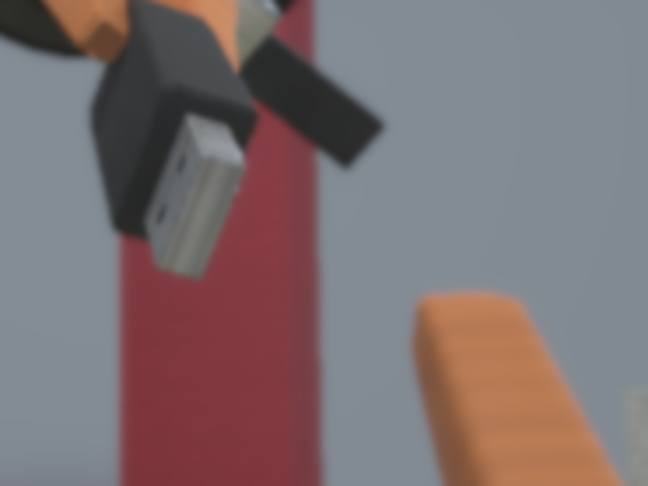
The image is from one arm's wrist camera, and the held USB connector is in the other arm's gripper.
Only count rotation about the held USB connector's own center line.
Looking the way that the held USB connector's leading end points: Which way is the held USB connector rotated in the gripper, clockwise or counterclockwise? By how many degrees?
Clockwise, 19°

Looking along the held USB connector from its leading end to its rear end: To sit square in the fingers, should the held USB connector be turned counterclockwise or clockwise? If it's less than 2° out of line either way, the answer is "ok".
Clockwise

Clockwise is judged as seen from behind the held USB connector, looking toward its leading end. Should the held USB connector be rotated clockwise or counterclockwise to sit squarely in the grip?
Counterclockwise

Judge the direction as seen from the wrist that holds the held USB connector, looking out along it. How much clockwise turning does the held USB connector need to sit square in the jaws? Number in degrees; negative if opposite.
-19
